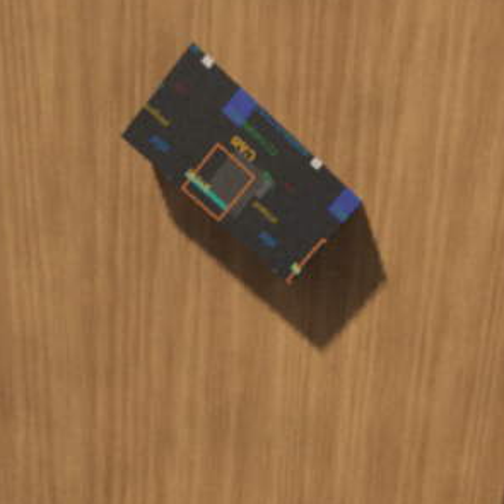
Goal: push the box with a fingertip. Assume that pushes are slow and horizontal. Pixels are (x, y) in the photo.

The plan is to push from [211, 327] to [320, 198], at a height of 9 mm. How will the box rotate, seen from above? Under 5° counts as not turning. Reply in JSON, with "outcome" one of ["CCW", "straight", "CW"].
{"outcome": "CCW"}
